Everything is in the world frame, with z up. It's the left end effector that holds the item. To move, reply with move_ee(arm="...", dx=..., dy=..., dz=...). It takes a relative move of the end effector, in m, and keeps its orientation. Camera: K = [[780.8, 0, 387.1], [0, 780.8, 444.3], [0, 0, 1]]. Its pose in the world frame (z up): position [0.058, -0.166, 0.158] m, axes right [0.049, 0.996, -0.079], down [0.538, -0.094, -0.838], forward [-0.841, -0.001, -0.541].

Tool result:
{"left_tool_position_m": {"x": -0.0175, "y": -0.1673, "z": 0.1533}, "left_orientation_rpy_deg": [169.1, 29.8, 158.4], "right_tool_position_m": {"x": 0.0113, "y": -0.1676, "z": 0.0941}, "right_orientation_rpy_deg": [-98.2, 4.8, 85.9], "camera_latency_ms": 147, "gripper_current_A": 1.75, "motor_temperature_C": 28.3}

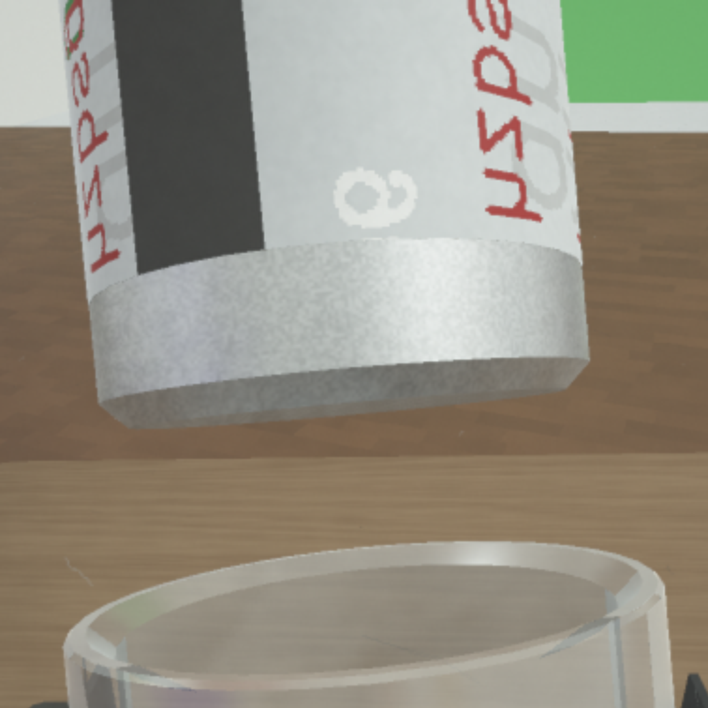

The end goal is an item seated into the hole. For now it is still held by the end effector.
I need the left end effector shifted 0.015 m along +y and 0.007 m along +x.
move_ee(arm="left", dx=0.0070, dy=0.0150, dz=0.0000)
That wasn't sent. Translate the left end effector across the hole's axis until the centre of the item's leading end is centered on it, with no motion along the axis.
move_ee(arm="left", dx=0.0000, dy=0.0000, dz=0.0000)
